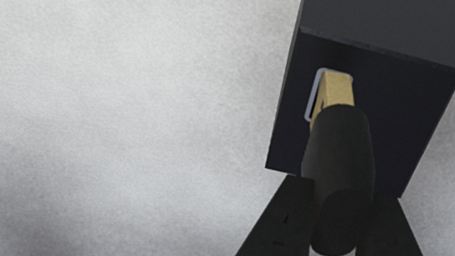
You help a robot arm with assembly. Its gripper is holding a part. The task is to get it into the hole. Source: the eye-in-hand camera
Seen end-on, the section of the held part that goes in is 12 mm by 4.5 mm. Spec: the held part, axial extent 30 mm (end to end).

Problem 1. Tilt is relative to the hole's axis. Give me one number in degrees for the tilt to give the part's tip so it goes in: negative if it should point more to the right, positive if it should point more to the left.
-8°
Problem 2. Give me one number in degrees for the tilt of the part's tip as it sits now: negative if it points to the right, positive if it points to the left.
+8°
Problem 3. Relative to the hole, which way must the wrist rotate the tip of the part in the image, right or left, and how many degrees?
Right, 8 degrees
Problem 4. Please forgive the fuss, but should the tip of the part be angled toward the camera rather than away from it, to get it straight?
Yes
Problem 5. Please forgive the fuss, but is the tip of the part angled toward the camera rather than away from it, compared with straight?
No
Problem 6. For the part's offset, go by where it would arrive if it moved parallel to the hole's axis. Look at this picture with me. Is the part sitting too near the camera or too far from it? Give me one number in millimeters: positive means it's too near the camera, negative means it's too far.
+6 mm
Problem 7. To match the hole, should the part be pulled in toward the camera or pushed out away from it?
Pushed out
